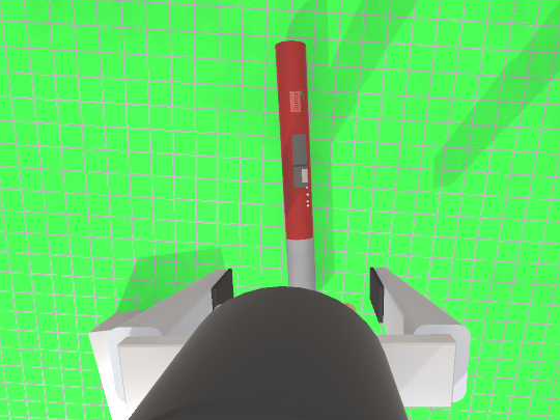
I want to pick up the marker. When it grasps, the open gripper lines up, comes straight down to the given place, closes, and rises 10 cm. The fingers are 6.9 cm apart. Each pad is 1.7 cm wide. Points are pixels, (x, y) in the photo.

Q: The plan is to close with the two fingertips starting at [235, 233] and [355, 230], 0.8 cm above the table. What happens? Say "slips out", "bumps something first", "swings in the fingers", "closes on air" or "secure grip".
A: secure grip
